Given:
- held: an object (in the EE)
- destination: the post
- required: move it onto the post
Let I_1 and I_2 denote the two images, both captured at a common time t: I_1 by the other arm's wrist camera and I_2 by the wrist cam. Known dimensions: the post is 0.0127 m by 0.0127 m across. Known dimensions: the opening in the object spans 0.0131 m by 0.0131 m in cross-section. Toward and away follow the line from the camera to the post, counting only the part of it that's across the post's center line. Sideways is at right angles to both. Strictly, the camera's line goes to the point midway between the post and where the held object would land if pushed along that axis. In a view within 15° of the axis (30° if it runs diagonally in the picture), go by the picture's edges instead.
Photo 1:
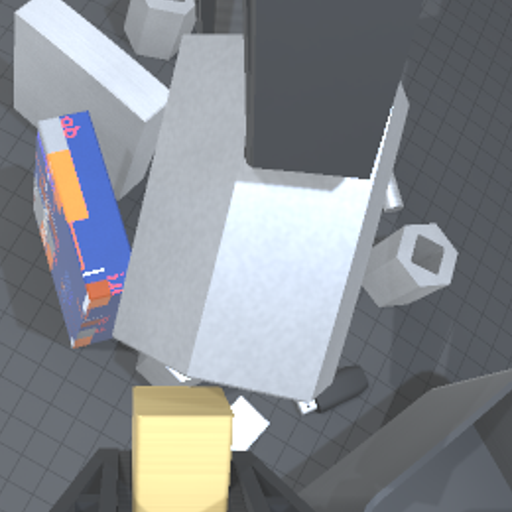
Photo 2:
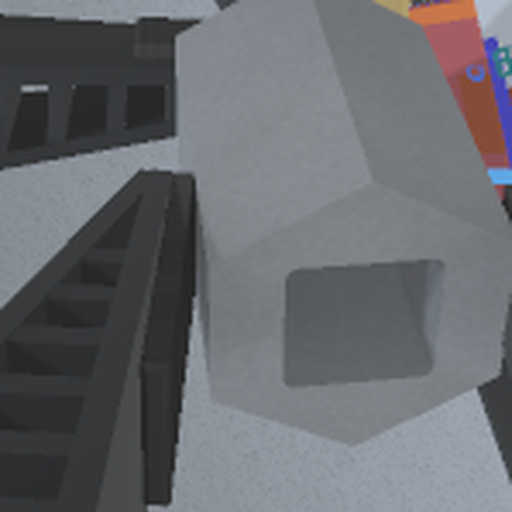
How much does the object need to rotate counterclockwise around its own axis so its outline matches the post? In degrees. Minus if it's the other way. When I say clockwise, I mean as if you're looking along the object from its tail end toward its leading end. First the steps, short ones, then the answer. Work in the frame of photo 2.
Across its leading end, its midline runs from (176, 96) to (415, 83)
Matched to the post, that would run from (176, 90) to (415, 88)
So it's rolled about 3° counterclockwise
Answer: -3

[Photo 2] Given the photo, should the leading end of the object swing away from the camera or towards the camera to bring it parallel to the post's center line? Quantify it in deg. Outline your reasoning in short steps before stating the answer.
Leading end at (297, 89)
30 mm back along its center line: (346, 267)
If it were straight, that would be at (344, 205)
The difference has a component of 60.7 px away from the camera
At about 10.34 px/mm, that's 60.7 / 10.34 = 5.9 mm
Its tail end leans asin(5.9 / 30) = 11° that way, so its leading end points towards the camera
Answer: away, 11°

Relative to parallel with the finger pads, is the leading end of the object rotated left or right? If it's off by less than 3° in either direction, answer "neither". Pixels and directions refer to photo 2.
left

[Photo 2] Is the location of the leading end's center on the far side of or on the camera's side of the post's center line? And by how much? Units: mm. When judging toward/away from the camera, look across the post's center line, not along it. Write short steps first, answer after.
Photo 2: leading end at (297, 89), post at (351, 27)
Photo 1: leading end at (225, 361), post at (181, 400)
Let g be the gap along the axis, d the offset away from photo 2's camera, and s the offset to the right in photo 2
s ≈ -8.1 mm
In photo 2 it looks 2.8 mm out along the axis: 0.33 g + 0.94 d + 0.08 s = 2.8
In photo 1 it looks 5.1 mm out along the axis: 0.95 g + 0.18 d + 0.26 s = 5.1
Solving: g = 7.4 mm, d = 1.1 mm
Answer: far side, 1.1 mm
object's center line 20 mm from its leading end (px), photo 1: (266, 206)
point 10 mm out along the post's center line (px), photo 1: (184, 328)
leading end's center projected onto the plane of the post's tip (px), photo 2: (288, 67)
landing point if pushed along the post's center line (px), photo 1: (222, 417)
